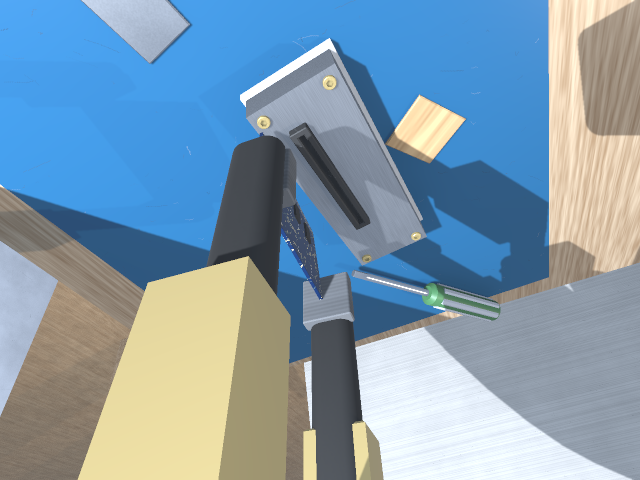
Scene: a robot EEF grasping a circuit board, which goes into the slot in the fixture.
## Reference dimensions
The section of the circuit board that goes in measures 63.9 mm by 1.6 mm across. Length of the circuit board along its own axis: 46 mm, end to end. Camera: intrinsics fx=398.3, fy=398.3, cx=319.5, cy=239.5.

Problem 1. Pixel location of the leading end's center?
[289, 188]
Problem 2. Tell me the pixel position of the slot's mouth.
[334, 185]
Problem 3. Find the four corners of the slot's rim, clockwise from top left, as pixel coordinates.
[298, 138], [304, 135], [364, 222], [359, 225]
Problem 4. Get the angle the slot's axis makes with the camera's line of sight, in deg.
39°
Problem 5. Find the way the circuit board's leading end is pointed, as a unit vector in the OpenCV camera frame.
[-0.11, -0.68, 0.72]
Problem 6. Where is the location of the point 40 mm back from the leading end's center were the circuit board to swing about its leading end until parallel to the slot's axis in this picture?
[295, 247]
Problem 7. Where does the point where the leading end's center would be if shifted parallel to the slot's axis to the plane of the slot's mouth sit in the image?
[288, 183]
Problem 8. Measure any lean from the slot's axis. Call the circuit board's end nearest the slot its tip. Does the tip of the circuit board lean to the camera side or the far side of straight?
It leans to the far side, by 2°.
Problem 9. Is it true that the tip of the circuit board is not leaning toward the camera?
Yes
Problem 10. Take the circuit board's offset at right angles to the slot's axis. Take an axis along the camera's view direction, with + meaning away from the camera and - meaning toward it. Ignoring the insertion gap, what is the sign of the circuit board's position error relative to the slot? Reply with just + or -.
-
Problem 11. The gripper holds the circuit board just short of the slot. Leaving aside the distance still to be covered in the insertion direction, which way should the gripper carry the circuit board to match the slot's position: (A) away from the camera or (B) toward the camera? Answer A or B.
A
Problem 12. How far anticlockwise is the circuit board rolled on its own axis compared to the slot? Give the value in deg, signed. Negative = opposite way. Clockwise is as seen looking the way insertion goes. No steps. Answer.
-10
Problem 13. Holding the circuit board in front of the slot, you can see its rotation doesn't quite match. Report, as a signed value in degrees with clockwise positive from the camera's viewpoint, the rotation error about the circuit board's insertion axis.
+10 degrees
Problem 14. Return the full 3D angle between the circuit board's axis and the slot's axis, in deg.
2°
